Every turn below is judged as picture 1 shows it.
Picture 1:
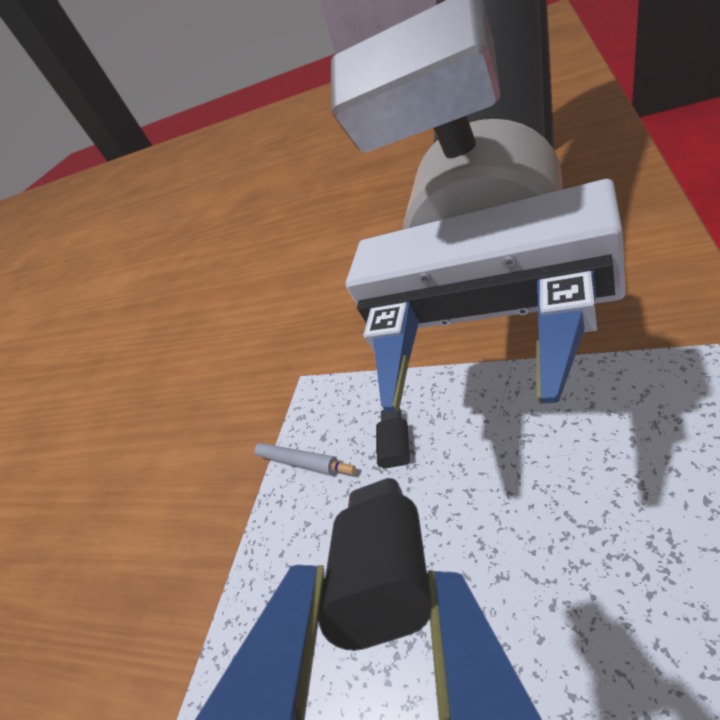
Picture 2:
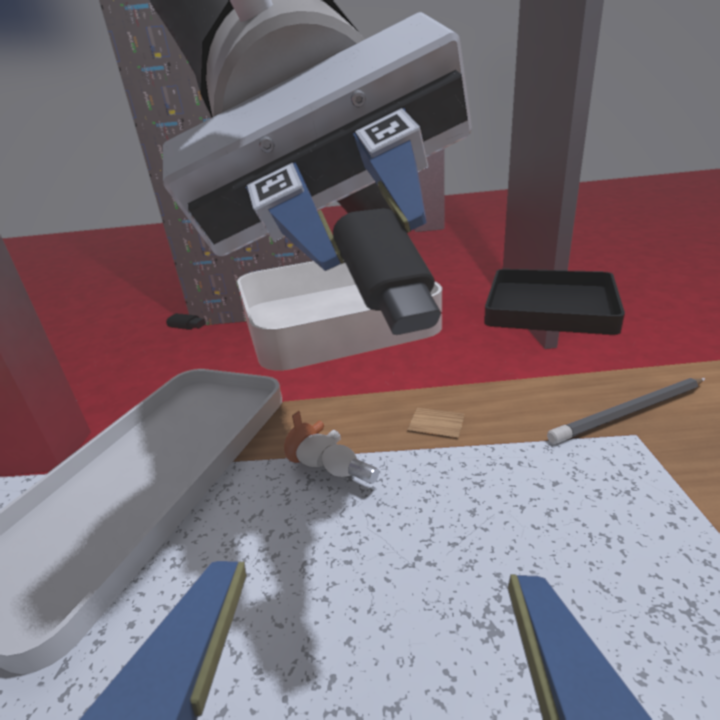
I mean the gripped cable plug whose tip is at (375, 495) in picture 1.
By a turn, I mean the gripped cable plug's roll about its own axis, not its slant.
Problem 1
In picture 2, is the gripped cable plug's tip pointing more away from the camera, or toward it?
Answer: Toward

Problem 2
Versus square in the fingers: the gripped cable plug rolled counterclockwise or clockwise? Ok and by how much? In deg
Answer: Counterclockwise, 25°

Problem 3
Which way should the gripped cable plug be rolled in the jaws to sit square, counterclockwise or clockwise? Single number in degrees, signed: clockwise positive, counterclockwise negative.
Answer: +25
